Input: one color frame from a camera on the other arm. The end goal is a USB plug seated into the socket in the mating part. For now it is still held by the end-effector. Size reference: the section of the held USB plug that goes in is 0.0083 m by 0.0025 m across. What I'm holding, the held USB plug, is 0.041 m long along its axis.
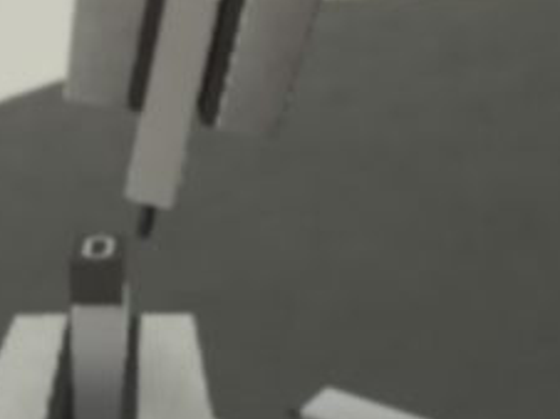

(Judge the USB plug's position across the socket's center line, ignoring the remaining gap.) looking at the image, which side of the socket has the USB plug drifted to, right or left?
right
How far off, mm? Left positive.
-7.9 mm
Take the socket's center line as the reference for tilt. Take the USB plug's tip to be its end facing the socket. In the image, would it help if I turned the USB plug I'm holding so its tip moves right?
Yes
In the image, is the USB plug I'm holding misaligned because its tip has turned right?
No
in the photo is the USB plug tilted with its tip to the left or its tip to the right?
left
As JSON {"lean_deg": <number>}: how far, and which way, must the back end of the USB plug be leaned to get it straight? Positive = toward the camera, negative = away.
{"lean_deg": -6}
